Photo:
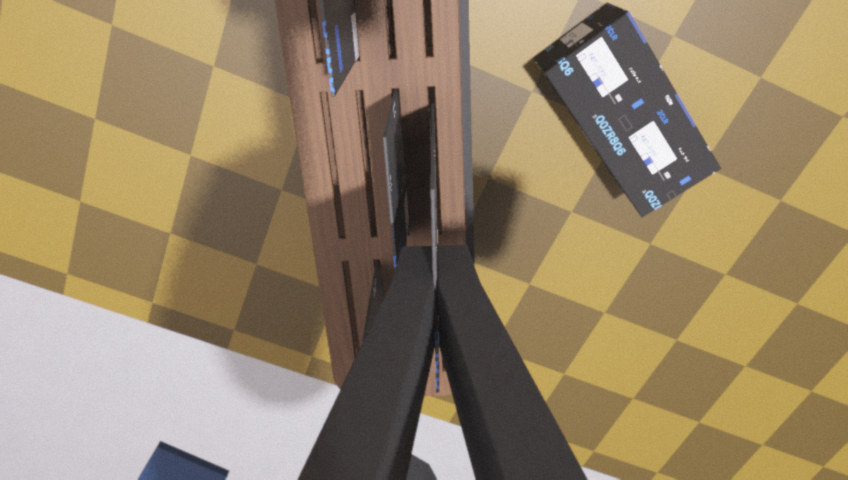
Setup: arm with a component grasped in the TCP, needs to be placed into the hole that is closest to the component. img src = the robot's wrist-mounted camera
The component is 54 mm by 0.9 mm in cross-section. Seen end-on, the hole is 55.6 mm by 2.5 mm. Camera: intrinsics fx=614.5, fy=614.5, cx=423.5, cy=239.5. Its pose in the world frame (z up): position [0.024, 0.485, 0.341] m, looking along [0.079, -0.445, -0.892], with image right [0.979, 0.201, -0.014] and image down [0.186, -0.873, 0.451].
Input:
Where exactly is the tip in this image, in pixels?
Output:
(434, 178)

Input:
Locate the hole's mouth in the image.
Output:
(435, 164)

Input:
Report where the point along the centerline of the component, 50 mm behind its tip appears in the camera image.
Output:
(435, 235)

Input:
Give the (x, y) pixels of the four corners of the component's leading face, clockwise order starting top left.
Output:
(431, 107), (434, 107), (437, 243), (435, 243)

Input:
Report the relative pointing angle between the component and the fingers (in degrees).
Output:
3.6°

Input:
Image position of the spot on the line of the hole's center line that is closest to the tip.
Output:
(435, 165)

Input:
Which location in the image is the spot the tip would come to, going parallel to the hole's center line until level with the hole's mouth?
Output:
(434, 177)

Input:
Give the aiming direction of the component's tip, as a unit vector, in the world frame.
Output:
[0.01, -0.04, -1.00]

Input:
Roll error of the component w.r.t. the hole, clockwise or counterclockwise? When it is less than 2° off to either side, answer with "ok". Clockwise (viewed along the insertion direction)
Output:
ok

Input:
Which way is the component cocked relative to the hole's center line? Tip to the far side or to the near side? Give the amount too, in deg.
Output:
far side, 2.2°

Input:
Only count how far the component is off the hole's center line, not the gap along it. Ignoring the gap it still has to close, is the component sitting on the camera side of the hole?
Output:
No

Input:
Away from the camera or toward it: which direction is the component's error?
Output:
Away from the camera.

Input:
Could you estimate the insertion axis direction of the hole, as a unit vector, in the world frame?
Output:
[0.00, 0.00, -1.00]
